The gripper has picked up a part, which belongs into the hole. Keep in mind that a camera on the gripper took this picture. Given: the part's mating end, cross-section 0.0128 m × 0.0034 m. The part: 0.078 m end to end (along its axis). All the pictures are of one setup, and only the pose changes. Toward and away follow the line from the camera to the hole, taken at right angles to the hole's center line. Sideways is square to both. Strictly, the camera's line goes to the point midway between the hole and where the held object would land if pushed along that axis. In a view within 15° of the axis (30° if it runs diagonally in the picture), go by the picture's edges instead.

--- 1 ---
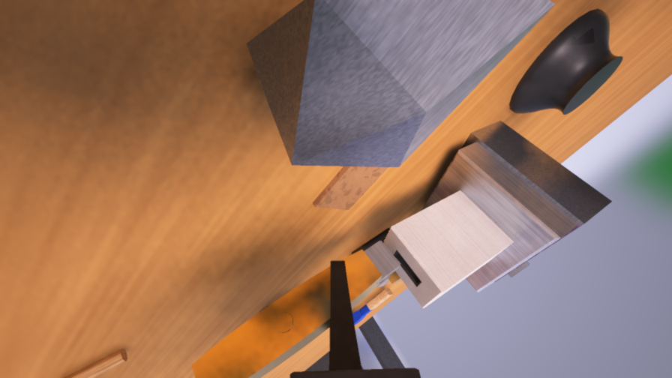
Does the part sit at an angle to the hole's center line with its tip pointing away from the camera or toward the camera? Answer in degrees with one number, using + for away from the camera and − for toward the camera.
-7
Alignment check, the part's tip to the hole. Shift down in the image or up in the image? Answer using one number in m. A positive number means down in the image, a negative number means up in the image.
+0.0080
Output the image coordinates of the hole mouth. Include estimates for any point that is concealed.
(406, 268)
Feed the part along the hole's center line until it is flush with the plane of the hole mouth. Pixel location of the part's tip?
(391, 252)
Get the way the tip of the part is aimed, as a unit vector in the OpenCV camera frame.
[0.82, -0.47, 0.32]
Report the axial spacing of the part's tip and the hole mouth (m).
0.0007 m

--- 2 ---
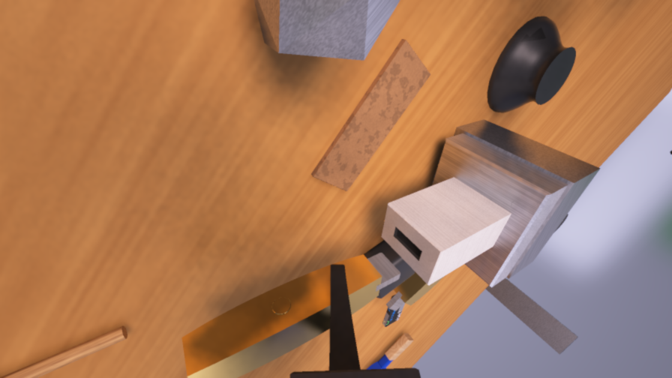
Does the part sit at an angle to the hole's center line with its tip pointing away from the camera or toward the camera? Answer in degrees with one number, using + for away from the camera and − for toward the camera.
0
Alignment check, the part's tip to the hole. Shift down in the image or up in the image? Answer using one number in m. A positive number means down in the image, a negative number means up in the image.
-0.0047
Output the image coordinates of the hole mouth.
(406, 243)
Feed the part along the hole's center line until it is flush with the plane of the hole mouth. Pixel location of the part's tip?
(397, 261)
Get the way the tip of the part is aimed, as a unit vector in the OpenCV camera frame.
[0.86, -0.27, 0.43]
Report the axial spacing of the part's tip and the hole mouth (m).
0.0038 m

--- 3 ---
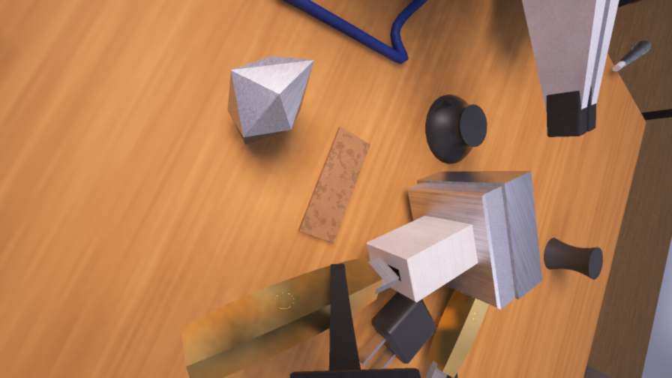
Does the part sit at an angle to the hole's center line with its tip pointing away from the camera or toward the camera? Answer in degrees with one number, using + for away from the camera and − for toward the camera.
+5
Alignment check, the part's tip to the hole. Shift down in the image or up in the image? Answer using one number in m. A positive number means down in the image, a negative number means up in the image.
0.0000
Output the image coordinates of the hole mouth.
(388, 270)
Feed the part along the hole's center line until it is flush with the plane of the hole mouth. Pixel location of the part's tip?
(393, 267)
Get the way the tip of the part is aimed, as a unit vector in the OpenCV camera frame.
[0.85, -0.18, 0.49]
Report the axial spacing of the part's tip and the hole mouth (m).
0.0025 m

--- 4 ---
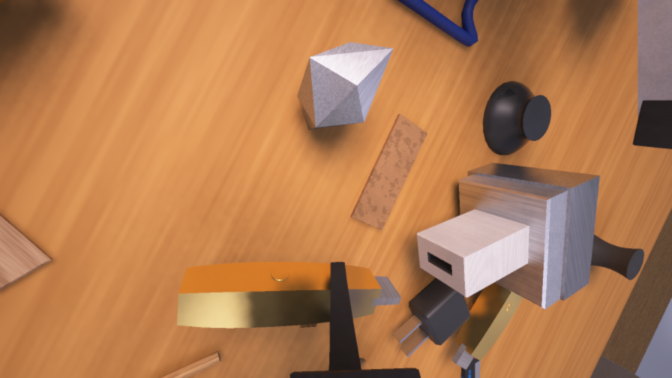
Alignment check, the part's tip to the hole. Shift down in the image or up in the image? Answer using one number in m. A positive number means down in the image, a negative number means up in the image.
-0.0016
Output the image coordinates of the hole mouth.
(439, 263)
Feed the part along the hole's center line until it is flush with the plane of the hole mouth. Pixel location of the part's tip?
(442, 265)
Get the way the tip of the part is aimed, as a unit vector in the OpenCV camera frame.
[0.93, 0.10, 0.34]
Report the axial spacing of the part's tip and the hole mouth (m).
0.0274 m

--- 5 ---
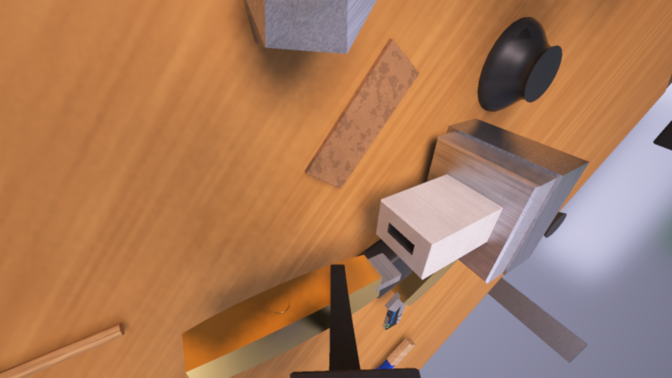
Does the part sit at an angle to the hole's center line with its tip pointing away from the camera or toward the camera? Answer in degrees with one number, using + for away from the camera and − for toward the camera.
-2
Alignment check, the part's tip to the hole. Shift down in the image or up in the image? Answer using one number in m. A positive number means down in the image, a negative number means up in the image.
-0.0081
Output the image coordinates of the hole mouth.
(400, 238)
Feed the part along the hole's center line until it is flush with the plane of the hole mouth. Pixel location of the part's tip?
(396, 262)
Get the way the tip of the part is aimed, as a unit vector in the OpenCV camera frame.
[0.88, -0.27, 0.40]
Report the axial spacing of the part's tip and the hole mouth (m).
0.0030 m
